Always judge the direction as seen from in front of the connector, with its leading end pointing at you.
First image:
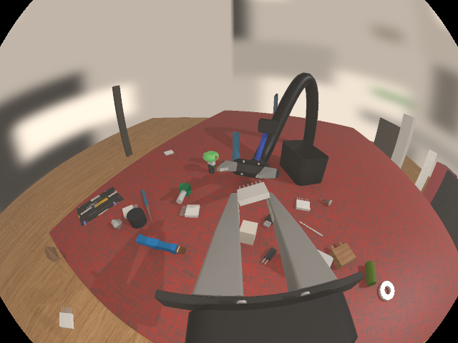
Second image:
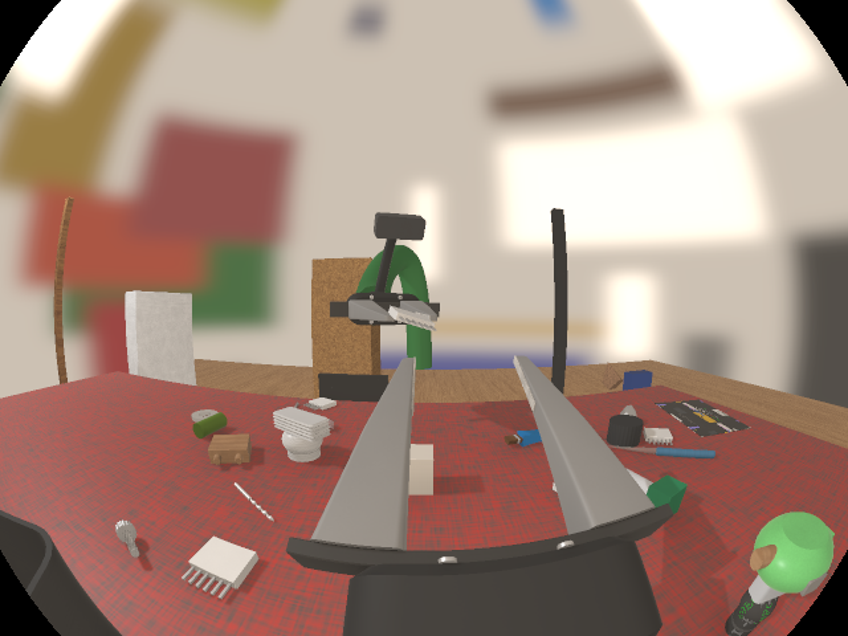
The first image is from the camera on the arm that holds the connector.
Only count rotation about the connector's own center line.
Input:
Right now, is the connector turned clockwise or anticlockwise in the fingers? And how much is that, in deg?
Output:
17 deg clockwise
